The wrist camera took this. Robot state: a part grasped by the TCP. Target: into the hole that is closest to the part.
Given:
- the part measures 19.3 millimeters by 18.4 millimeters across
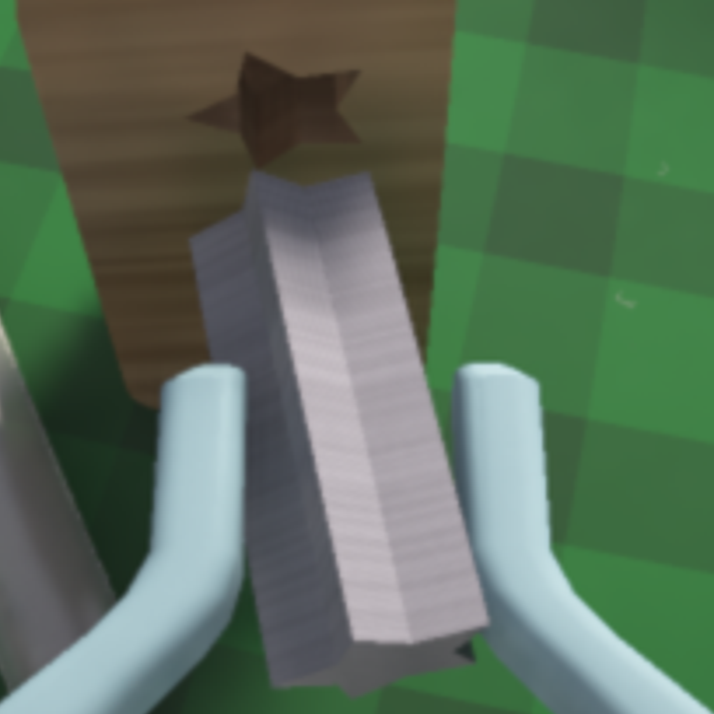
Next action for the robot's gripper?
Tilt the part's back end 8 deg to the left, pivoting on its tip. Shift the part 3.0 mm nearer to the camera. Then push it straight in.
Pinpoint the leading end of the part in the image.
(288, 220)
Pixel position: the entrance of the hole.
(282, 112)
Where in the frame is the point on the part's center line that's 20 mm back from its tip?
(328, 394)
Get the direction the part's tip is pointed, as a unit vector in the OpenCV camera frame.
[-0.17, -0.82, 0.54]
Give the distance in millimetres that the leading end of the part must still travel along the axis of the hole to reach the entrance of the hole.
11.7 mm
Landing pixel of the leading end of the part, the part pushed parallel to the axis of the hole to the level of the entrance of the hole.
(284, 129)
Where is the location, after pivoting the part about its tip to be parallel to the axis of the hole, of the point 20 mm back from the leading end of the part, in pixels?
(297, 397)
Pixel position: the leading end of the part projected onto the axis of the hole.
(286, 203)
